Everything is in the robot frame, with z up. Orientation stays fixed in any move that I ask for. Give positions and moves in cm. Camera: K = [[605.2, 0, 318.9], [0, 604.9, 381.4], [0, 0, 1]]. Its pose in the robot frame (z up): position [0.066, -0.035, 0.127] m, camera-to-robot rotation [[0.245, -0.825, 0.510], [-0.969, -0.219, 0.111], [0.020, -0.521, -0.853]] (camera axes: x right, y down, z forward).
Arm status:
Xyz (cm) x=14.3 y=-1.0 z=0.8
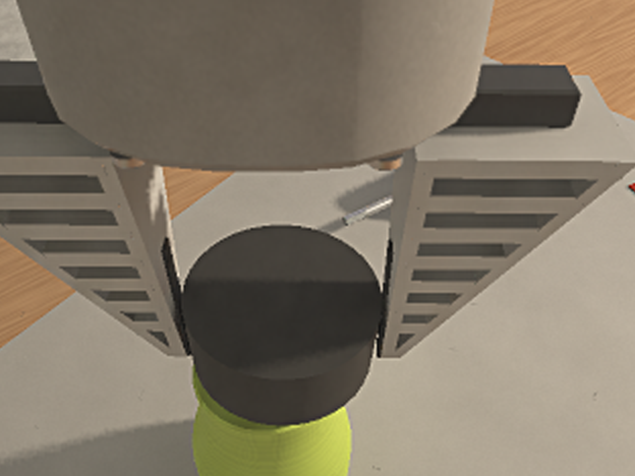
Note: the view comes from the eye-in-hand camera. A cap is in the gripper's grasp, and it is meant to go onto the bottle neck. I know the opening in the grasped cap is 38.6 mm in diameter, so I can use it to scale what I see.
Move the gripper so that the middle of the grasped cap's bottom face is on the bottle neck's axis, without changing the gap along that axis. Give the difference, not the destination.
x=-0.2 y=0.4 z=0.0
